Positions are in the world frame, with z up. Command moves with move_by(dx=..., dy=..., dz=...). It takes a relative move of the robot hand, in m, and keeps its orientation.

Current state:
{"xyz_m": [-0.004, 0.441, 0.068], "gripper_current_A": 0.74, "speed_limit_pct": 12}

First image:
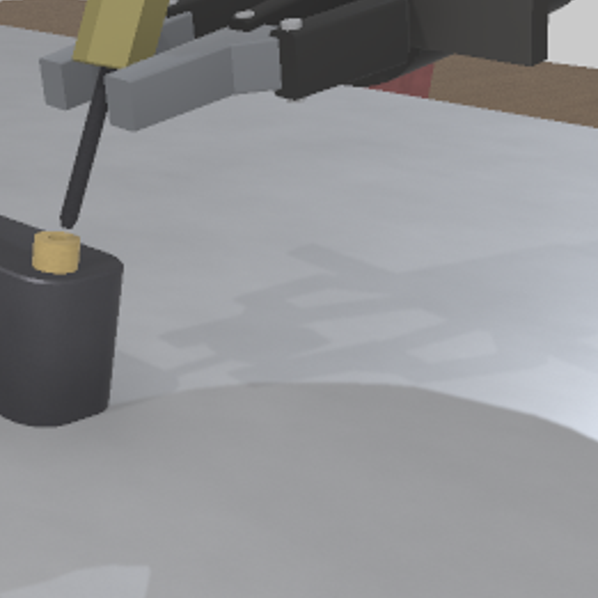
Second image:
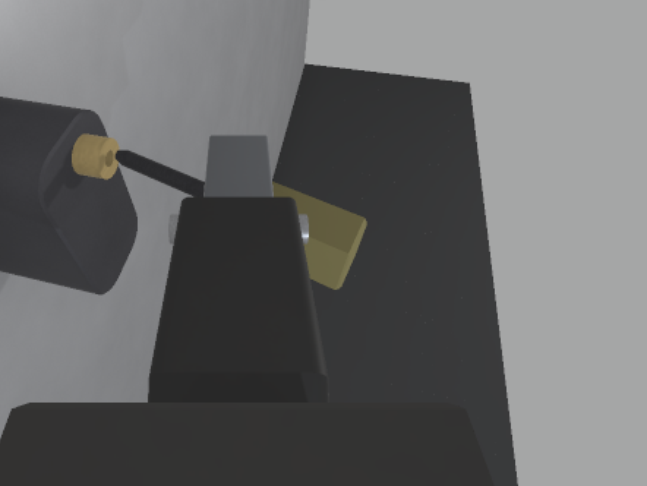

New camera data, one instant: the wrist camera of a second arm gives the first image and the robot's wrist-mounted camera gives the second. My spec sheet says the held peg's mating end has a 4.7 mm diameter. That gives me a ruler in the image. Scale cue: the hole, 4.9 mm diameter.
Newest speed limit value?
12%
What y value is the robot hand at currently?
0.441
